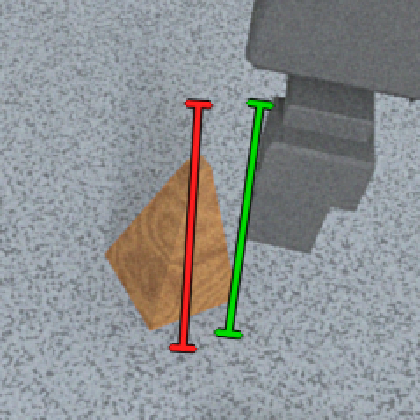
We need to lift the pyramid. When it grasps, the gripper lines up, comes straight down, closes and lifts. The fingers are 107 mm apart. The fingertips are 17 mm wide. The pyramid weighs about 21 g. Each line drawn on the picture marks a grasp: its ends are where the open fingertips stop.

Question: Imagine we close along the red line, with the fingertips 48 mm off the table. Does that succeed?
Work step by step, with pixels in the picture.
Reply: Open fingertips: (182, 348) and (198, 104)
Way in: clear.
The fingers overlap it by 16 mm from their tips.
Width at the pads: 17 mm
Once gripped, the pads press on it about 20° from head-on.
Weight: about 21 g
Center of mass: (177, 246), 0 mm horizontally from the middle of where it's gripped
The pads can hold that.
Answer: Yes.
